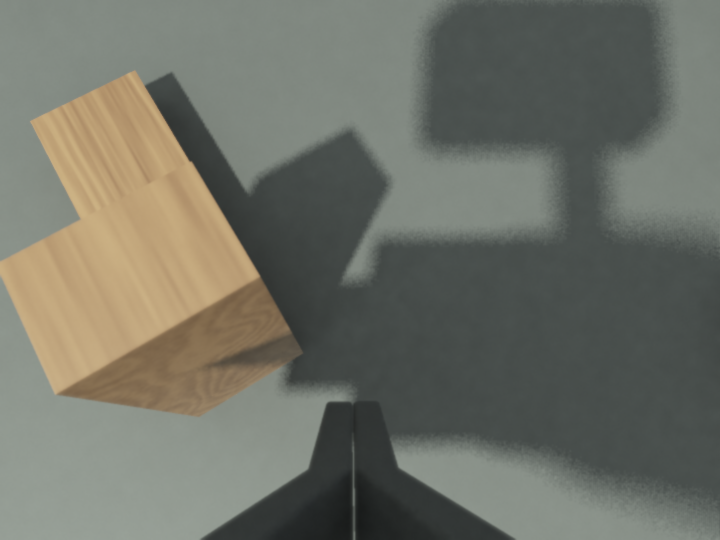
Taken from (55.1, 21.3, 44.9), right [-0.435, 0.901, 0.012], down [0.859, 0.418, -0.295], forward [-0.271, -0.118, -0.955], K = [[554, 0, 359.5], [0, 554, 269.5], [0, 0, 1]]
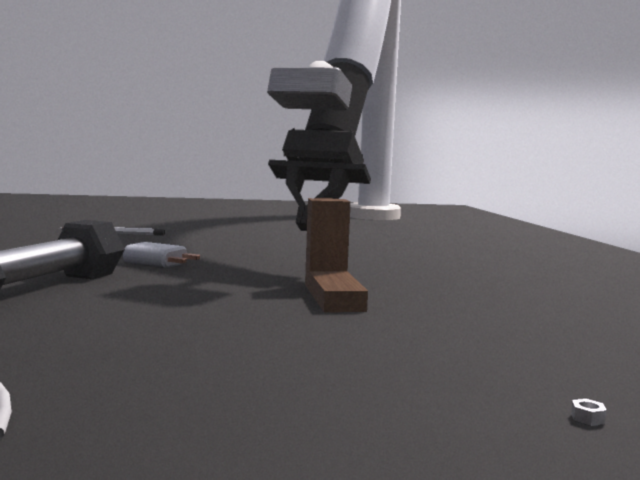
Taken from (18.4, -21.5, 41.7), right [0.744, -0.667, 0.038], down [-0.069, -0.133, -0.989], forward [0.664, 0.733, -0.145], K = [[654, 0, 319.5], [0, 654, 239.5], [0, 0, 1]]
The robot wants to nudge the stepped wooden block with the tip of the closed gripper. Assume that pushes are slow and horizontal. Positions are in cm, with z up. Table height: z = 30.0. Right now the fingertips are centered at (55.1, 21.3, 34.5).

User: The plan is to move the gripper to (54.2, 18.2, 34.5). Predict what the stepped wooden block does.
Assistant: It slides along with almost no turn.
